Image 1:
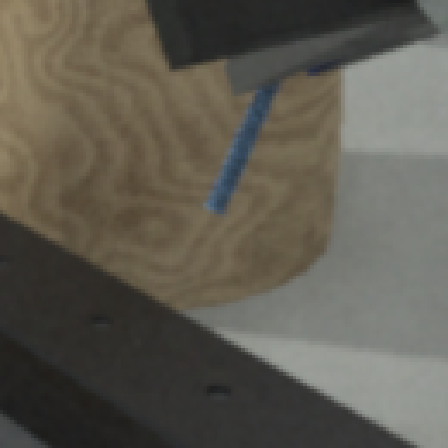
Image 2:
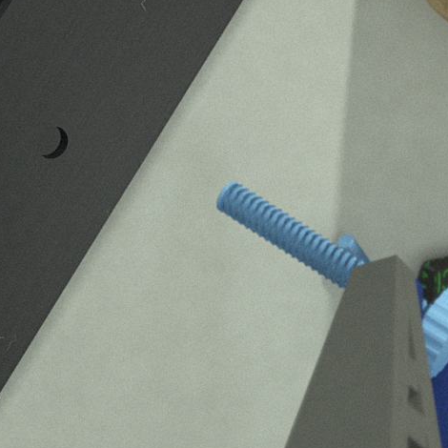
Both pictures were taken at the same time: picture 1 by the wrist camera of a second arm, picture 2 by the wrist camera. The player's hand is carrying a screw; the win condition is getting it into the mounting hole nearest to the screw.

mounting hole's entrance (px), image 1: x=218, y=391
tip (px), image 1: x=214, y=210
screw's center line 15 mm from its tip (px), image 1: x=251, y=127
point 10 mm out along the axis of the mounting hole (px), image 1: x=220, y=342
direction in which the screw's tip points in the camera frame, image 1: [-0.37, 0.89, 0.26]
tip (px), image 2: x=226, y=195
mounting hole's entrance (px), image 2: x=52, y=142
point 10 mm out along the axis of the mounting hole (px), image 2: x=93, y=162
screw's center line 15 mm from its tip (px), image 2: x=333, y=262
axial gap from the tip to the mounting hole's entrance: 34.0 mm
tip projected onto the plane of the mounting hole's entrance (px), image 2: x=69, y=123
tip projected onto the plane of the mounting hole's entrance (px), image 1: x=208, y=382
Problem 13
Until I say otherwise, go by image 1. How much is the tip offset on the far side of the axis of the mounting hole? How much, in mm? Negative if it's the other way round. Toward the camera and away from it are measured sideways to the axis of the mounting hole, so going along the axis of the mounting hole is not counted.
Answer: 2.7
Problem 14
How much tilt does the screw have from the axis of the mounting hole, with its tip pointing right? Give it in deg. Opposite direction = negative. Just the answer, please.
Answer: -21
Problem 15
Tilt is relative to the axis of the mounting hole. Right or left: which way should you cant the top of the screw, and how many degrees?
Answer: Left, 21 degrees
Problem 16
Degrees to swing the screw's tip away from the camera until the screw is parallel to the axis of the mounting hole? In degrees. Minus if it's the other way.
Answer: 16
